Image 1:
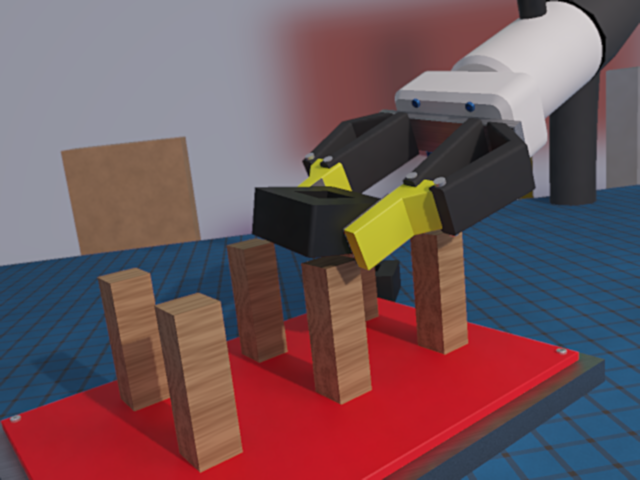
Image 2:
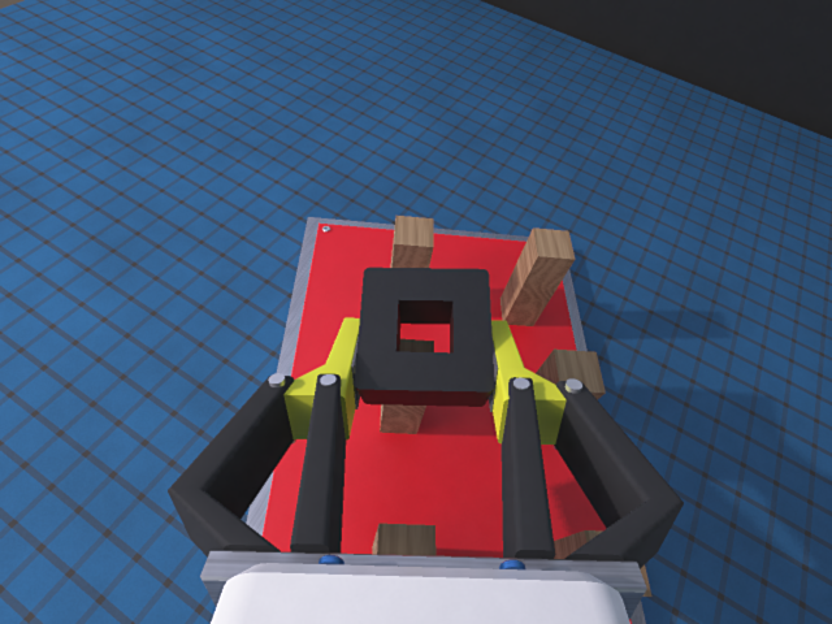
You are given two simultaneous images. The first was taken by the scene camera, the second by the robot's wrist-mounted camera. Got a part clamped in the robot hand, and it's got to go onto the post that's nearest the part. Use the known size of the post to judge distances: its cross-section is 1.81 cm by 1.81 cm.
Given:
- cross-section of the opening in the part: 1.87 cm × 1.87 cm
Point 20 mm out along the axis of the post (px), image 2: (417,333)
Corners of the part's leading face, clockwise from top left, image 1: (249,233), (328,228), (391,250), (309,258)
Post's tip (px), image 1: (329,261)
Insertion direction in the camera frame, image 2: [-0.11, 0.54, 0.83]
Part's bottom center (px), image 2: (424,347)
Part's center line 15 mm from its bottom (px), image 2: (425,332)
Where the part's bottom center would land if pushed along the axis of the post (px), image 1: (321,260)
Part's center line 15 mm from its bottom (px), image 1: (322,207)
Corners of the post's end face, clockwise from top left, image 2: (389,337), (434,340), (434,382), (386,379)
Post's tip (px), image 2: (411,359)
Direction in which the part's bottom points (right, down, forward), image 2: [0.01, 0.42, 0.91]
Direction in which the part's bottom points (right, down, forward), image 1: [-0.09, 0.97, 0.22]
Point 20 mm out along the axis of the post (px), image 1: (325,215)
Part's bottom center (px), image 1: (319,241)

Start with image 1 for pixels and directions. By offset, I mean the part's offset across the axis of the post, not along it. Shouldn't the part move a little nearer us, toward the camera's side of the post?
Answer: Yes

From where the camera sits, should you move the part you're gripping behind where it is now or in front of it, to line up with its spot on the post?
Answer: In front

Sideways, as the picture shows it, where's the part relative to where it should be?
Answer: Too far left

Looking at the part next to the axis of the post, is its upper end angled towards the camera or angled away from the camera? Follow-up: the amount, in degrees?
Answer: 0°

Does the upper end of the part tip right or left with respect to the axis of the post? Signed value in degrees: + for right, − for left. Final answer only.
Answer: 11
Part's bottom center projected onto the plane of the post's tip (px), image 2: (422,357)

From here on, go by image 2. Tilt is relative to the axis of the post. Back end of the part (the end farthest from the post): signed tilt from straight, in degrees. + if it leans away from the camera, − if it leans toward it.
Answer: -10°

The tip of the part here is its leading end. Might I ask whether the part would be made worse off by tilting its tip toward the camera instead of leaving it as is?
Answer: No

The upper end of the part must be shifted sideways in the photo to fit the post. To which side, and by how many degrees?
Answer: Right, 5°

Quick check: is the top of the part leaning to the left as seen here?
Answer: Yes.
